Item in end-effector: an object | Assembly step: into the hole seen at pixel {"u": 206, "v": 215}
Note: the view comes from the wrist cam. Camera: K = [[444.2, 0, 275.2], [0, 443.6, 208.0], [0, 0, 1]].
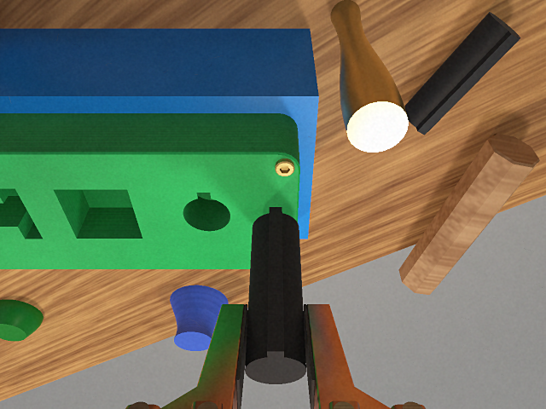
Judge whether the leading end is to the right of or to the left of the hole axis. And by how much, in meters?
0.027 m right
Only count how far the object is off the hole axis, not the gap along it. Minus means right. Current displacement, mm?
-27 mm
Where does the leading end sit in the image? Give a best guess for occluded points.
(275, 228)
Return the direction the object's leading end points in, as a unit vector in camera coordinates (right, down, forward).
[0.00, -0.70, 0.71]
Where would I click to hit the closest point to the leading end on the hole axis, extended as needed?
(205, 224)
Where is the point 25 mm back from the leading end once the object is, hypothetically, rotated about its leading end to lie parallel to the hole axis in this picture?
(275, 282)
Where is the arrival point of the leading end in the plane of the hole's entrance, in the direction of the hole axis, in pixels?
(275, 220)
